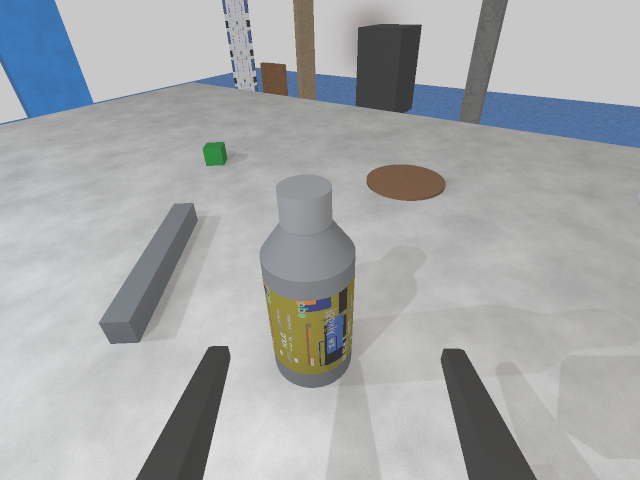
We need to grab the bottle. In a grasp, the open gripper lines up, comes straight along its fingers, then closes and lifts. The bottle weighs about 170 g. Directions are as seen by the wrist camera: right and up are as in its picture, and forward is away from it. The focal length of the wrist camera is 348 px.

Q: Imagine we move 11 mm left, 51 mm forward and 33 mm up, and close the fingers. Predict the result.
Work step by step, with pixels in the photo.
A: Open fingertips: (233, 256) and (385, 256)
Their height above the table: 97 mm
Way in: clear.
The fingers overlap it by 13 mm from their tips.
They meet a corner or a slope.
That's too steep for friction to hold.
Answer: It slips out of the fingers as they lift.
